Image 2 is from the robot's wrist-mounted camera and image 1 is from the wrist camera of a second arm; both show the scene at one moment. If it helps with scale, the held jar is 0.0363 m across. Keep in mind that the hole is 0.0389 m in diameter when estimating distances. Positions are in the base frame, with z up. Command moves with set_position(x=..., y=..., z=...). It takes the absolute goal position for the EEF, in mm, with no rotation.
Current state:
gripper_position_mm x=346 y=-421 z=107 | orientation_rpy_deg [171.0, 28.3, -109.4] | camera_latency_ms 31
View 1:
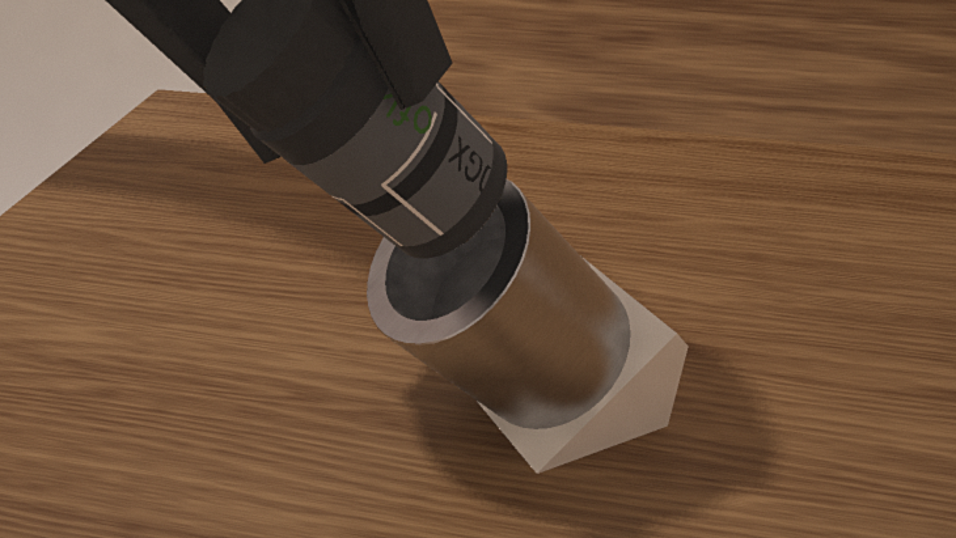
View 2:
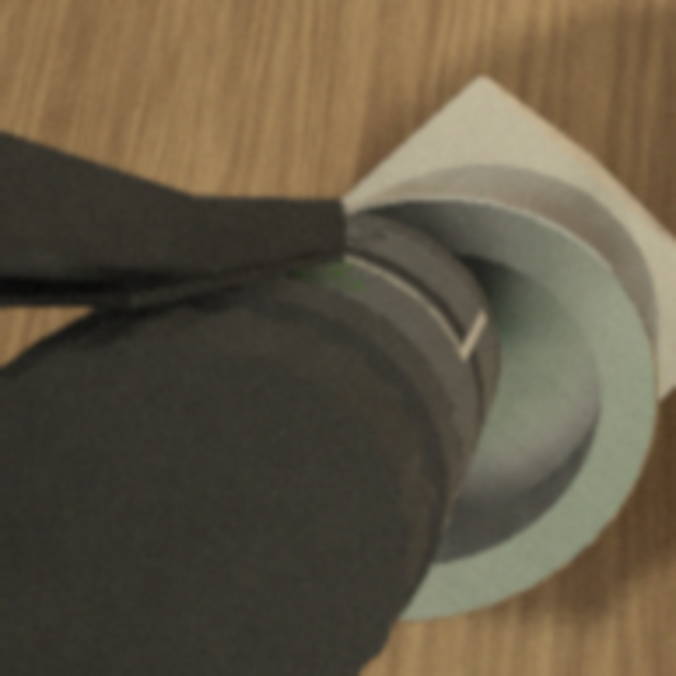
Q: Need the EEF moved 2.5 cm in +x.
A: set_position(x=371, y=-421, z=107)
